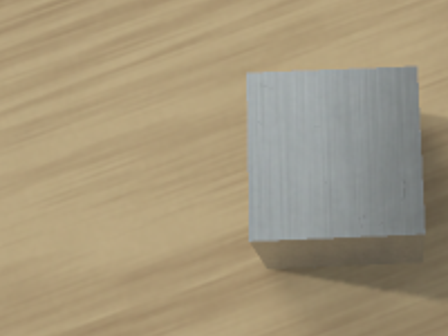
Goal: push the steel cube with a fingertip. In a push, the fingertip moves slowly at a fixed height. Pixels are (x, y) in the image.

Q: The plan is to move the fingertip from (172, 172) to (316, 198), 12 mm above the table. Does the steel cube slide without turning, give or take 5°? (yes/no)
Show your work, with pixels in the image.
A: In the image, it goes mostly right.
The center of mass is at (338, 172). Projected to the push's height, it's at (339, 176).
The push's line passes below the center of mass.
Pushing right, below the center of mass, turns it counterclockwise.
Answer: no
